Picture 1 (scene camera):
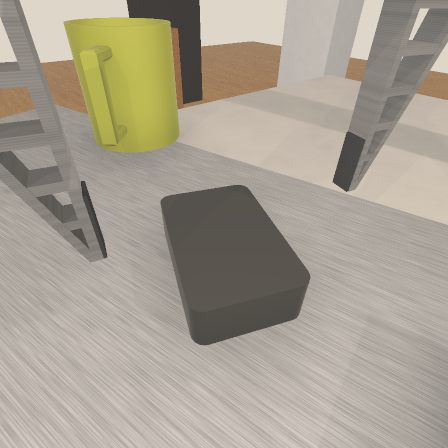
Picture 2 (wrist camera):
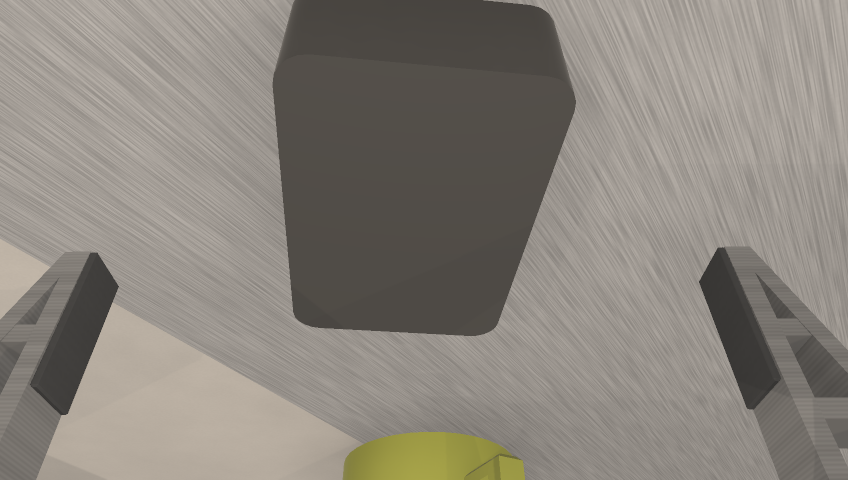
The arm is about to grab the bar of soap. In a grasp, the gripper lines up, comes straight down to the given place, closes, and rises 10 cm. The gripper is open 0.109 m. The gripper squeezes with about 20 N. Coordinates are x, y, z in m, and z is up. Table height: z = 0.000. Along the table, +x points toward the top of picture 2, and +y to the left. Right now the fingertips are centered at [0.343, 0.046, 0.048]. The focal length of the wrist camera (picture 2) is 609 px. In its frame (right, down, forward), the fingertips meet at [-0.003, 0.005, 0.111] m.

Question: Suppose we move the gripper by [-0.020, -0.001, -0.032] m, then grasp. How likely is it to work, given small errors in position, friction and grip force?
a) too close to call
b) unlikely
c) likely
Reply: c

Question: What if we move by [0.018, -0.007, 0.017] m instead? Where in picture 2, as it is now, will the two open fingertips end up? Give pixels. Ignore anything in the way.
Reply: [65, 286] and [836, 279]
